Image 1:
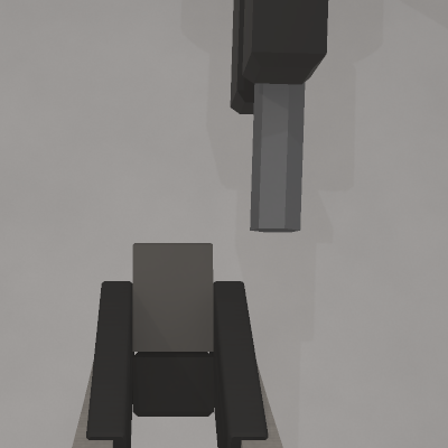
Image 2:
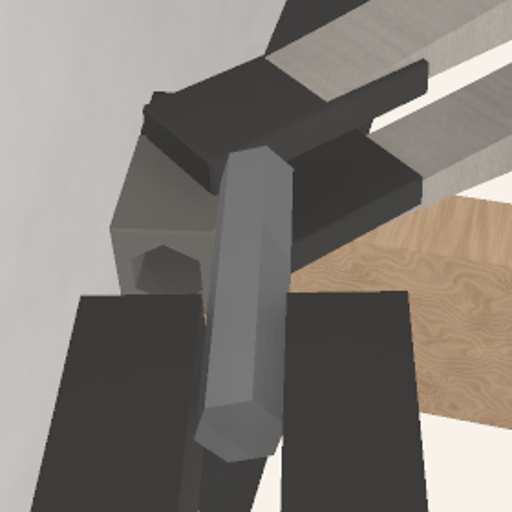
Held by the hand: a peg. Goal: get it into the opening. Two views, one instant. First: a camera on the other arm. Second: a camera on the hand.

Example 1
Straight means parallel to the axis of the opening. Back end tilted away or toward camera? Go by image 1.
toward

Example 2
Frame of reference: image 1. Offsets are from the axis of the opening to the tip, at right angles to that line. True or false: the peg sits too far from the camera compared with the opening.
False

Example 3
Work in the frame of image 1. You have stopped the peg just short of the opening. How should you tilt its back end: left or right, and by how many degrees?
Left, 2.1°

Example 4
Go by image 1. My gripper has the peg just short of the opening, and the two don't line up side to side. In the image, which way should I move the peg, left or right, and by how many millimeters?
Left, 21.8 mm
